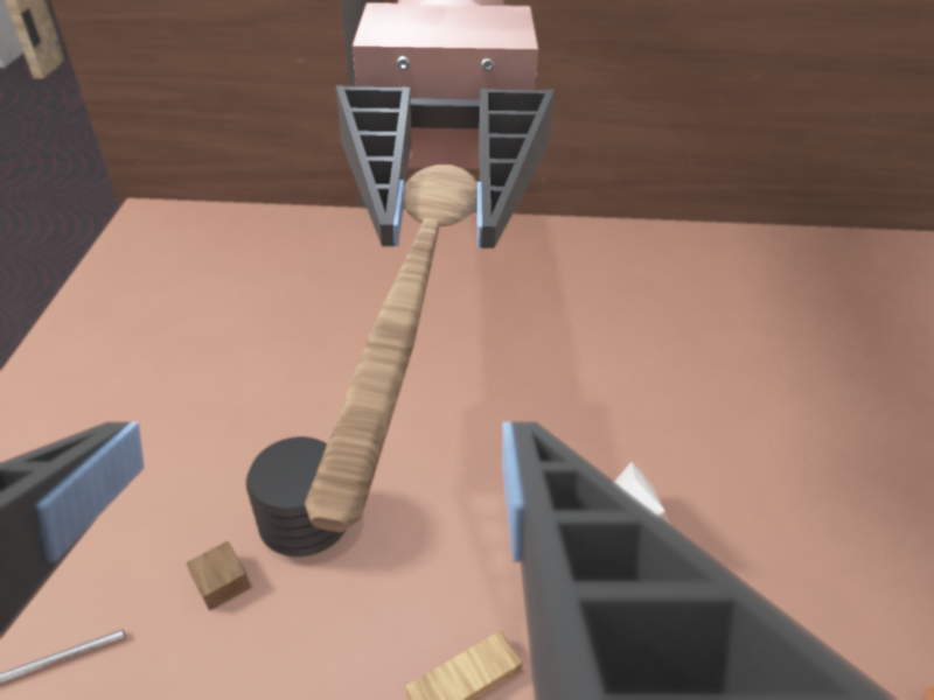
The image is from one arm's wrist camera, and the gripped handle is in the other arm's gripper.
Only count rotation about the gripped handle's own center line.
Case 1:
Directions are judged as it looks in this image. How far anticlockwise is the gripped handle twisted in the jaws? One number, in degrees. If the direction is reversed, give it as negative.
-5

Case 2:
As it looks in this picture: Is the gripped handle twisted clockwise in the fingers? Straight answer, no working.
Yes

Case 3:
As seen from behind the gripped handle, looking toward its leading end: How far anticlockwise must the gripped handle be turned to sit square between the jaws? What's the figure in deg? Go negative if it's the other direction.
-5
